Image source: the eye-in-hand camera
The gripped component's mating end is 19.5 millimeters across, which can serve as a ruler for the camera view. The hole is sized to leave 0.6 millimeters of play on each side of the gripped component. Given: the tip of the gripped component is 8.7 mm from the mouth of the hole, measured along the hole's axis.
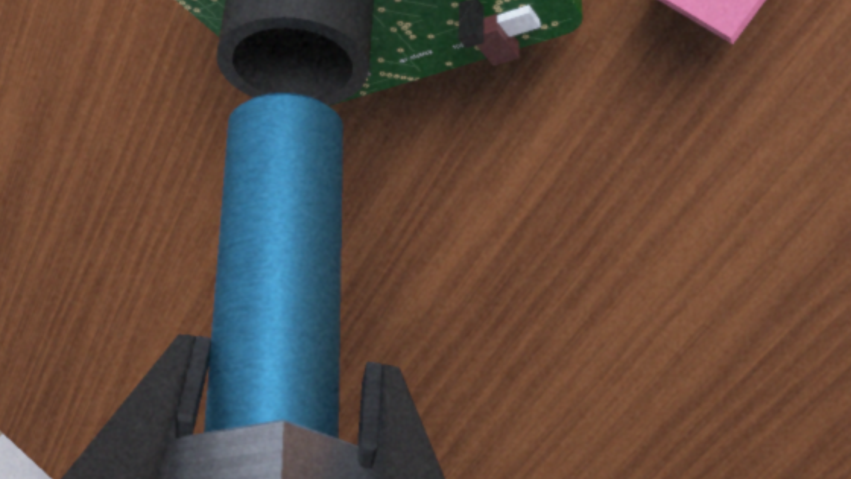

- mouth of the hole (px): (292, 65)
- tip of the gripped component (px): (285, 120)
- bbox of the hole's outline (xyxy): [232, 27, 352, 99]
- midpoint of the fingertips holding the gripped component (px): (287, 359)
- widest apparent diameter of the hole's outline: 121 px
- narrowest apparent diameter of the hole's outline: 70 px
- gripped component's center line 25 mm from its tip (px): (279, 255)
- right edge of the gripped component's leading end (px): (335, 124)
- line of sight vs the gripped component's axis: 58°
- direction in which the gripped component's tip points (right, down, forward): [0.04, -0.89, 0.46]
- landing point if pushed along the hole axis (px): (291, 78)
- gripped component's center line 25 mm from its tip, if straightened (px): (269, 254)
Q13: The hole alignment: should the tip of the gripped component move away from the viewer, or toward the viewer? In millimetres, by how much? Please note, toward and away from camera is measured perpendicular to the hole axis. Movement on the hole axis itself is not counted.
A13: toward, 3.9 mm
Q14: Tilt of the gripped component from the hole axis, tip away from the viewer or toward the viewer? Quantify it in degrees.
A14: 0°
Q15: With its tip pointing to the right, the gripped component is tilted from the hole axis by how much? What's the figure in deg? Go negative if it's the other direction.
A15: -4
